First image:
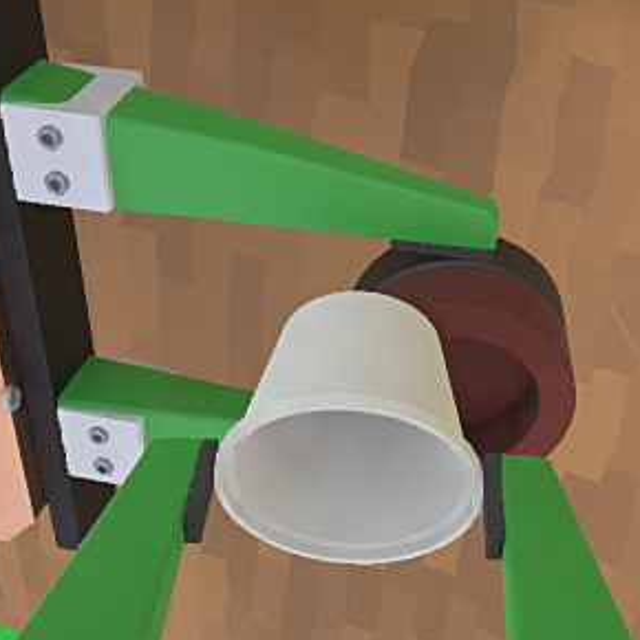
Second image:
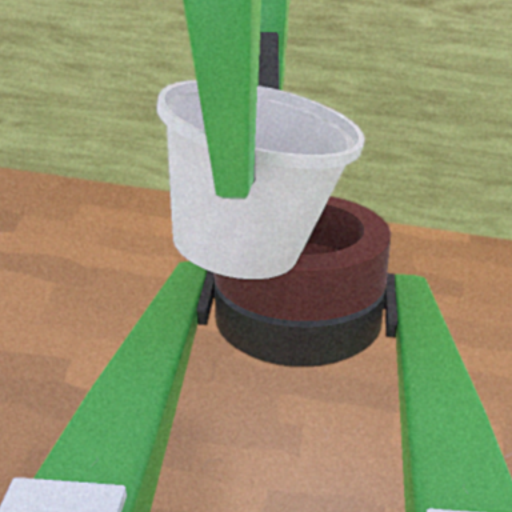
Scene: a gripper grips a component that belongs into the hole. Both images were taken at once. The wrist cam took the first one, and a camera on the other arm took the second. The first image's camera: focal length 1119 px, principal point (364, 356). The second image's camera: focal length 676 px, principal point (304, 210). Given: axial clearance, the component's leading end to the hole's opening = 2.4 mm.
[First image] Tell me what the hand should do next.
Swing the component's rear end 11° to the near side, pivoting on its leading end. Move the component 15.3 mm right and 12.5 mm to the far side. Then guide it straight in.
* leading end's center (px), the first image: (360, 348)
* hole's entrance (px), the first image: (456, 404)
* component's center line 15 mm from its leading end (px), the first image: (353, 424)
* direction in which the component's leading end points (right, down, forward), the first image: [0.06, -0.74, 0.67]
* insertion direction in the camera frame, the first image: [0.05, -0.60, 0.80]
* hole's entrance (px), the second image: (302, 225)
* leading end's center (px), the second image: (236, 244)
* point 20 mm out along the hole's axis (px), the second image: (306, 137)
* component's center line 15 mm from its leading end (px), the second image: (250, 174)
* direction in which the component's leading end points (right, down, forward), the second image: [-0.23, 0.88, 0.41]
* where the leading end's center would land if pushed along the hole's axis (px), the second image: (236, 255)
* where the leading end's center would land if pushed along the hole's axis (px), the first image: (361, 338)
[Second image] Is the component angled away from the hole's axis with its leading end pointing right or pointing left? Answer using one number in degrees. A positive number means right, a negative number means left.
-11
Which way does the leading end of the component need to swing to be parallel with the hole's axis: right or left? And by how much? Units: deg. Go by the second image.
11° right
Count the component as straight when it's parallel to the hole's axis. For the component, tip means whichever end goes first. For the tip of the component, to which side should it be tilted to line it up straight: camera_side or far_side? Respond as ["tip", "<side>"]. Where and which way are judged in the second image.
["tip", "camera_side"]
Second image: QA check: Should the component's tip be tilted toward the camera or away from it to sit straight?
The tip should be tilted 2° toward the camera.
